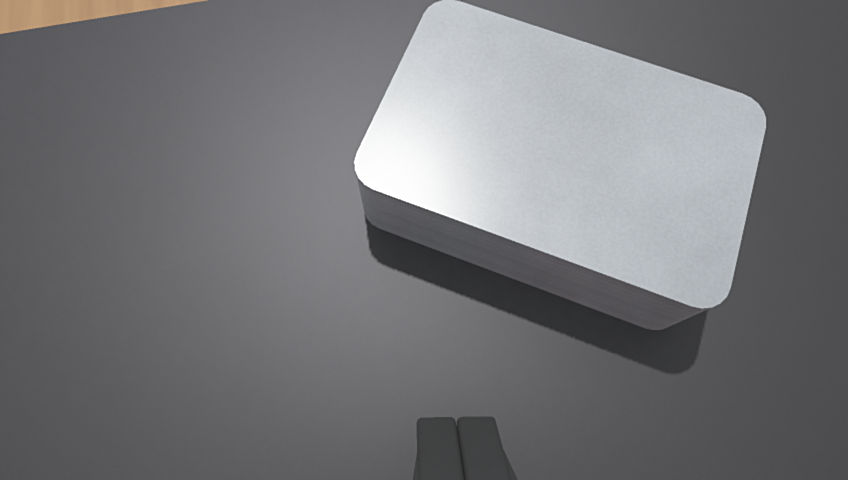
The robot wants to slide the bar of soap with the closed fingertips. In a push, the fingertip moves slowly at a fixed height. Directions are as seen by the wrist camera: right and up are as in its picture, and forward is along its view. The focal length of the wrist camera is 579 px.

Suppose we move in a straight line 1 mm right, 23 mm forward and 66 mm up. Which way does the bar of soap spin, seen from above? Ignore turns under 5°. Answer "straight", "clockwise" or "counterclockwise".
clockwise
